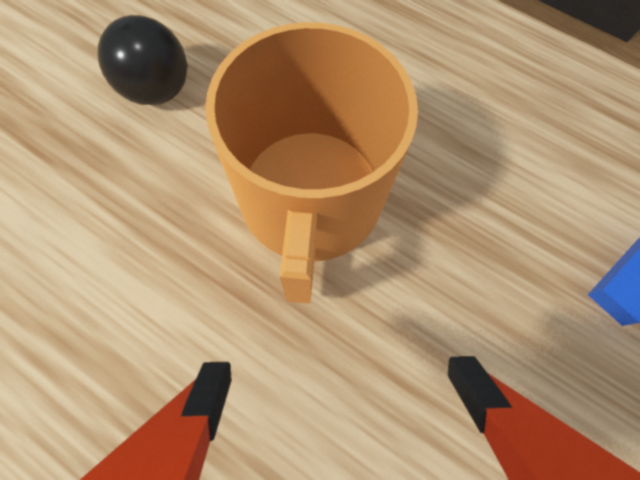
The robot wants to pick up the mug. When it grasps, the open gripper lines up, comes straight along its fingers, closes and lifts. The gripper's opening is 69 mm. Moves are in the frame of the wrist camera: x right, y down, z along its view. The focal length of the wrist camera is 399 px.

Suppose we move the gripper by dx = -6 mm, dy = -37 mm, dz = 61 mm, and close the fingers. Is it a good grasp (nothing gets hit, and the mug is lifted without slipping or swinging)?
Yes

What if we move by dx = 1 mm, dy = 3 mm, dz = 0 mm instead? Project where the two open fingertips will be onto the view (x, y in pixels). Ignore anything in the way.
(233, 380) and (449, 375)

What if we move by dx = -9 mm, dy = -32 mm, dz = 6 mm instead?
(207, 267) and (414, 264)
